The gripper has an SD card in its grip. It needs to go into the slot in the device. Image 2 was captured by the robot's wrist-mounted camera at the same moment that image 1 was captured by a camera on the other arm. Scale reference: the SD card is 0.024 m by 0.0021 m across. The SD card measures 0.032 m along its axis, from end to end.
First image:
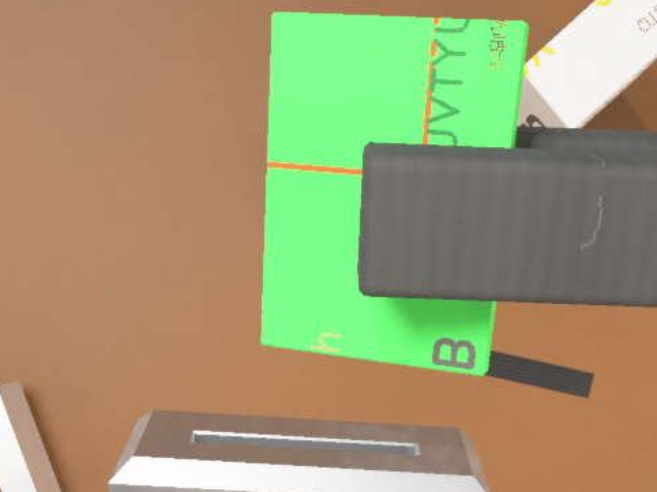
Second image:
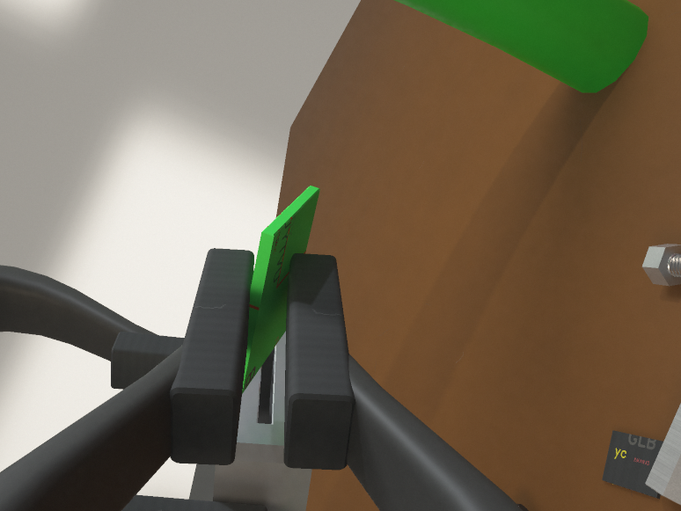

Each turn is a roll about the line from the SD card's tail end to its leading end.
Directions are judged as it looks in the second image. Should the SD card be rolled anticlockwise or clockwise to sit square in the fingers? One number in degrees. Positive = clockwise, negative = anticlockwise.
-19.9
